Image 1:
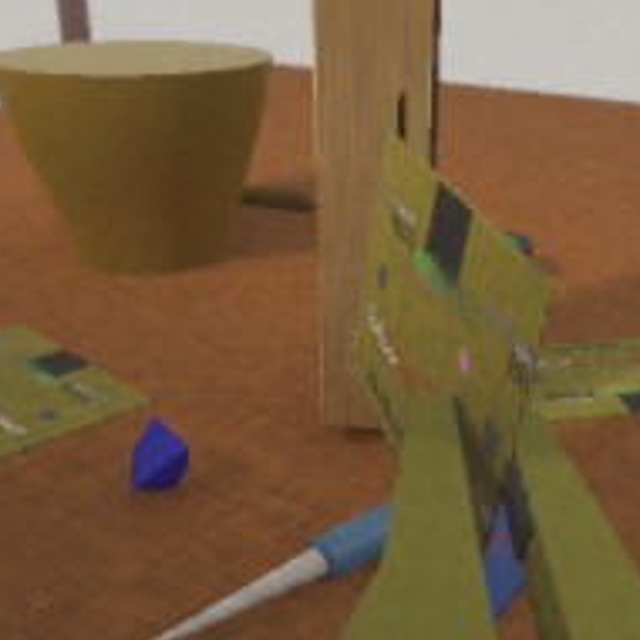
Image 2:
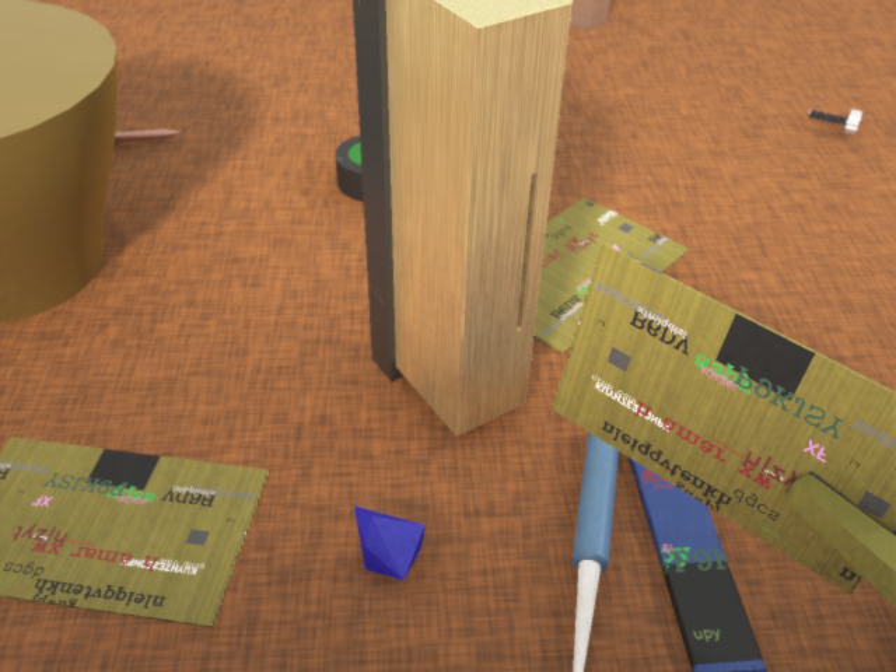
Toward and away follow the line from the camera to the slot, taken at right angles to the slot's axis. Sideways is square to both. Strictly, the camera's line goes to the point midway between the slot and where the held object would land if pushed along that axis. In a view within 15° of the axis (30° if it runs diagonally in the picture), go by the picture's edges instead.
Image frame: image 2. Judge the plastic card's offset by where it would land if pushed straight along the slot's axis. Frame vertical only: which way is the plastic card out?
Toward the bottom

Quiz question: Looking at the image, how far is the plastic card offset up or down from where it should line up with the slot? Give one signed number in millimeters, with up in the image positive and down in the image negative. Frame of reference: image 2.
-6 mm

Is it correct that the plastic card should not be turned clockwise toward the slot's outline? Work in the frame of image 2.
Yes

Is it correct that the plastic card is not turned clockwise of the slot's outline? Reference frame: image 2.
No

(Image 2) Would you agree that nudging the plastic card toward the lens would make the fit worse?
Yes

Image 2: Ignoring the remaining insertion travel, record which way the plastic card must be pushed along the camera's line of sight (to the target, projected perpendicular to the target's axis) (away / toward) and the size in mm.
Away, 2 mm

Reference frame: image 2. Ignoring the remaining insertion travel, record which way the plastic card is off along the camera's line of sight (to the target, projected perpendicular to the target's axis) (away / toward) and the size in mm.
Toward, 2 mm

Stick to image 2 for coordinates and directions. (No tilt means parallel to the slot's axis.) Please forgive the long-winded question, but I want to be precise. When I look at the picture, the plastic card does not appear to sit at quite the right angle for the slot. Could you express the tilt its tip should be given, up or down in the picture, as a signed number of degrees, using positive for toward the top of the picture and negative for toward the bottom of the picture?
+12°

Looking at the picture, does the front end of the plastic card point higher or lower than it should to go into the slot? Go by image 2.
lower

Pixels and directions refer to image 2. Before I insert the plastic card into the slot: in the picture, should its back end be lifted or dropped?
Dropped

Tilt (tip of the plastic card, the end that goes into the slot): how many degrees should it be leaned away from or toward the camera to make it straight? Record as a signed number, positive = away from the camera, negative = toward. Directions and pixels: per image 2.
13°
